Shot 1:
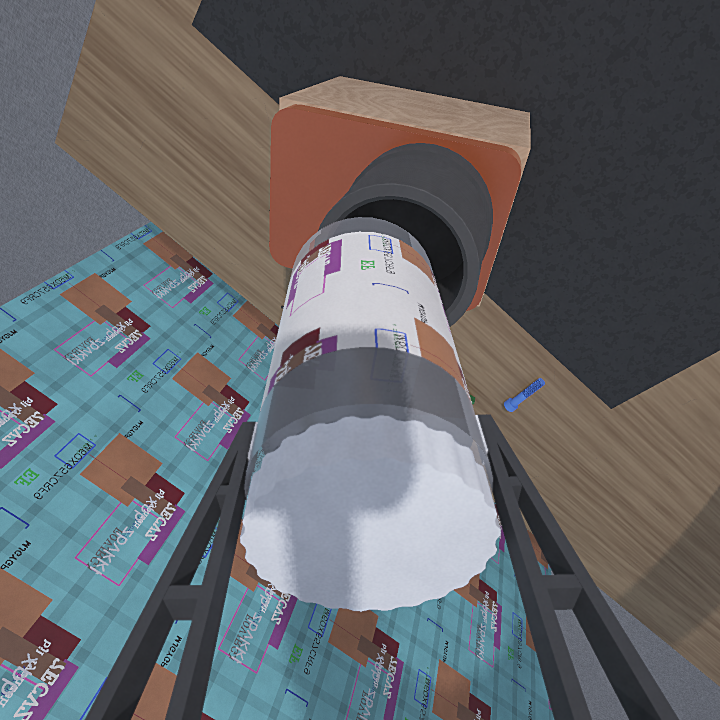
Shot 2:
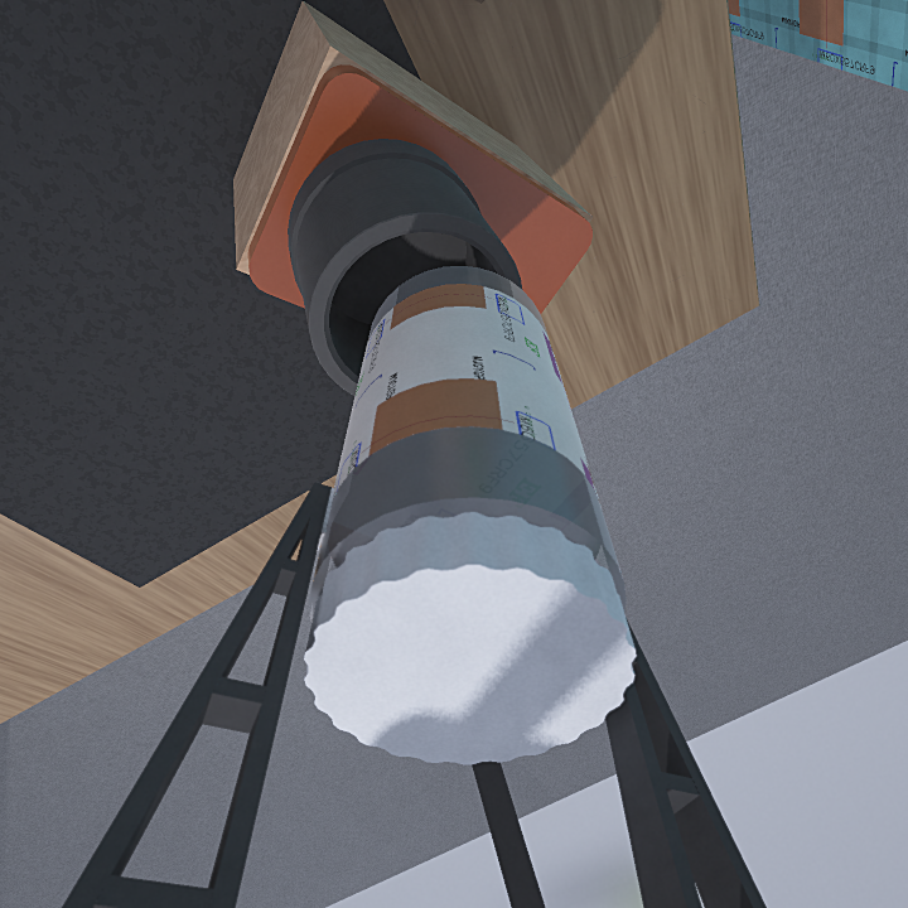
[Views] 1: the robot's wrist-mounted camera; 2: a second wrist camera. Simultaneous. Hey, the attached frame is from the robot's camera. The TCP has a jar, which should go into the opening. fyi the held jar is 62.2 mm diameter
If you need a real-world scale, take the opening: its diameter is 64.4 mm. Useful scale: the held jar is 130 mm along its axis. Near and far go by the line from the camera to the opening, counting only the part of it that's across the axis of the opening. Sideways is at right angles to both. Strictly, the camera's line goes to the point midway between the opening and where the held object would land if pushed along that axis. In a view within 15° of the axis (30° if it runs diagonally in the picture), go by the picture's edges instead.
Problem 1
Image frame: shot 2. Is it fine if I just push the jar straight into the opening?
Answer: No. Tilt the jar's rear end 11 degrees right and 12 degrees to the far side, pivoting on its leading end. Shift the jar 7.6 mm left and 7.0 mm to the near side. Then push it straight in.
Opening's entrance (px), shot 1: (392, 270)
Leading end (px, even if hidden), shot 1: (362, 284)
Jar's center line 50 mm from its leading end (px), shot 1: (364, 348)
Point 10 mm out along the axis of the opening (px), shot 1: (388, 279)
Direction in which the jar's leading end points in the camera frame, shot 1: [-0.01, -0.59, 0.81]
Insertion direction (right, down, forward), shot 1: [0.27, -0.56, 0.78]
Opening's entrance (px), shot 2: (420, 321)
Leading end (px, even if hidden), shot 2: (457, 351)
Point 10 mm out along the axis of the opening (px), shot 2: (426, 336)
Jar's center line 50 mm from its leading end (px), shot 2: (460, 431)
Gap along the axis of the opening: 16.3 mm
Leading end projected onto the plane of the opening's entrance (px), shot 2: (446, 327)
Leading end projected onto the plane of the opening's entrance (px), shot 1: (371, 269)
